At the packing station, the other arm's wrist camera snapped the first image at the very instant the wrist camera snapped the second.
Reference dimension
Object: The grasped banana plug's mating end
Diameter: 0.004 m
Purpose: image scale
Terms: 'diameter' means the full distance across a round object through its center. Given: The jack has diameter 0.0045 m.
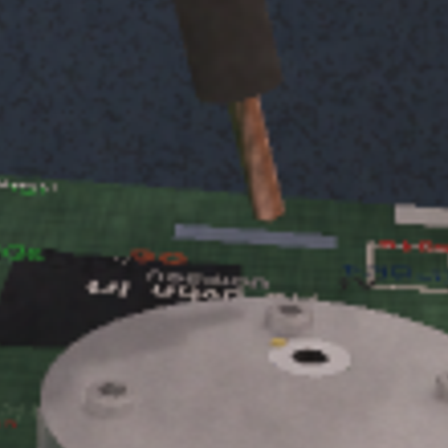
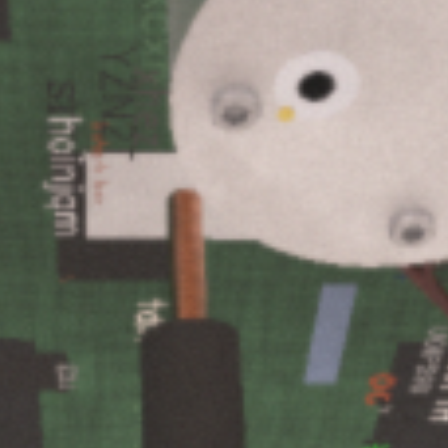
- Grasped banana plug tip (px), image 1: (269,217)
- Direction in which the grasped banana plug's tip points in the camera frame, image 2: [-0.02, -0.91, 0.41]
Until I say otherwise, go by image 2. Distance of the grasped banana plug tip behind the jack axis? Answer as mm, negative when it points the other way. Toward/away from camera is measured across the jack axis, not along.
4
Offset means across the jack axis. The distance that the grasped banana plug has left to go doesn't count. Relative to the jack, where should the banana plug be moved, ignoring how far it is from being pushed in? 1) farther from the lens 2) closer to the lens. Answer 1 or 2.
2
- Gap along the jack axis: 12 mm
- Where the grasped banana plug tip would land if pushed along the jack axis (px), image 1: (262,301)
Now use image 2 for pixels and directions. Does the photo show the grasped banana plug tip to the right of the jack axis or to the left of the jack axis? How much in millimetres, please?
Left, 16 mm
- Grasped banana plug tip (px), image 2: (183,194)
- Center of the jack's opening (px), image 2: (316,86)
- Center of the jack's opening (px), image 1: (310,357)
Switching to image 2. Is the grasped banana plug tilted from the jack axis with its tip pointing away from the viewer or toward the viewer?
Toward
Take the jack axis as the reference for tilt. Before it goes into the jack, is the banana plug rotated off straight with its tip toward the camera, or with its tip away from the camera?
It's rotated with its tip toward the camera.
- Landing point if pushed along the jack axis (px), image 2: (181,126)
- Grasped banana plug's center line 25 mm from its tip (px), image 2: (192,398)
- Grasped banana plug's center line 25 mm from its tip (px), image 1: (227,34)
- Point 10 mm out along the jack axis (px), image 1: (317,283)
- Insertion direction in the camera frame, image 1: [-0.14, 0.94, 0.31]
